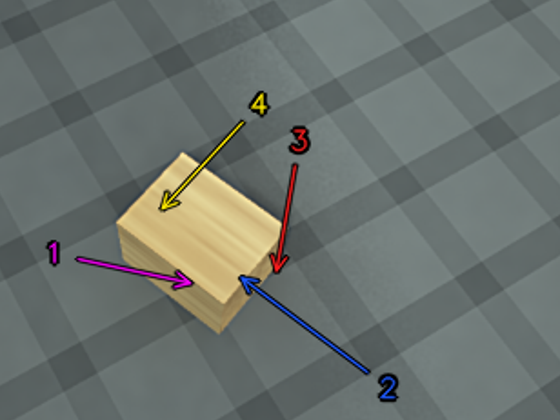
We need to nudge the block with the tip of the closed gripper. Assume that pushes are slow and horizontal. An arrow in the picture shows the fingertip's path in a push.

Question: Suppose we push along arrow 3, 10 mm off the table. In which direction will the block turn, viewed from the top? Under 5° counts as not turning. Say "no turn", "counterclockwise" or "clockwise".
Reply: clockwise
